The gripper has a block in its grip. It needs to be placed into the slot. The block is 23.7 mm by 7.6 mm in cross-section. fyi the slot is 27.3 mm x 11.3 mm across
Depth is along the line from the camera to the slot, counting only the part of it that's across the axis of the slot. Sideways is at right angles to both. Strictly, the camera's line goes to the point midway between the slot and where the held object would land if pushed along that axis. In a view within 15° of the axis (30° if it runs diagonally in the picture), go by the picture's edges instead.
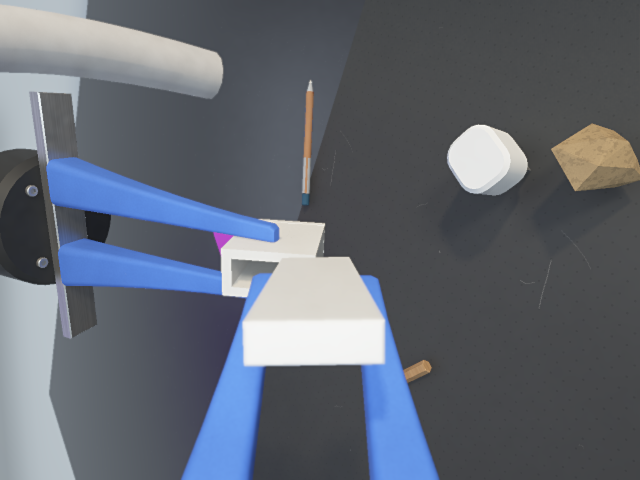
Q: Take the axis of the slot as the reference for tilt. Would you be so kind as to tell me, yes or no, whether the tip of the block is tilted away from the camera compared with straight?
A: Yes
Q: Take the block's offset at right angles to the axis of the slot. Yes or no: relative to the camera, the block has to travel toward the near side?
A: No
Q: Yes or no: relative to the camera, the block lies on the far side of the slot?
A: No
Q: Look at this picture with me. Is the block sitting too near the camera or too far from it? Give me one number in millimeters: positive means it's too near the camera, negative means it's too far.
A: +10.9 mm
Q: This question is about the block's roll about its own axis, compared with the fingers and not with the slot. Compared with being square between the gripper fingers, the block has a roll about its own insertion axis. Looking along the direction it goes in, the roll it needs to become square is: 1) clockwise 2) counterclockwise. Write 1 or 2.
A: 1
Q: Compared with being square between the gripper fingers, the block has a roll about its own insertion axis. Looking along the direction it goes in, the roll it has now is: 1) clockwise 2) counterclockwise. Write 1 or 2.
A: 2
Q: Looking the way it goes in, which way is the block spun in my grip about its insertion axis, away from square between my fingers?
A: Counterclockwise
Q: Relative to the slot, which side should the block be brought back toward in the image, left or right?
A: Left
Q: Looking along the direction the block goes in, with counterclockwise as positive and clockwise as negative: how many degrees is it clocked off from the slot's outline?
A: 3.8°
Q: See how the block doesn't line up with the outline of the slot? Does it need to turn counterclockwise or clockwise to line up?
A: clockwise
